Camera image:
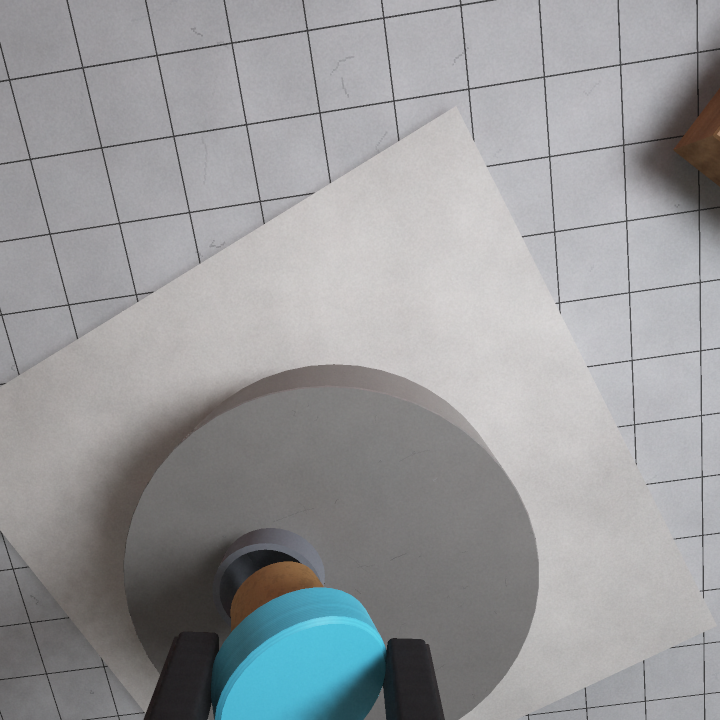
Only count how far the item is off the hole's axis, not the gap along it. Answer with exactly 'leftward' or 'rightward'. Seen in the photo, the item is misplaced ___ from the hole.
rightward
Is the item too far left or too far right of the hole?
right
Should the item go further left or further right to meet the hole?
left
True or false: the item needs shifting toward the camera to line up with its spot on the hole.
False
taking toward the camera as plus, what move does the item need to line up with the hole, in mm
-6.9 mm
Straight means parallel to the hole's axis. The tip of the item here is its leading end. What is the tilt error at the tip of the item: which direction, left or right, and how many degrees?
Left, 23°
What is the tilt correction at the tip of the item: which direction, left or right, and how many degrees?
Right, 23°
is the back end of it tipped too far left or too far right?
right
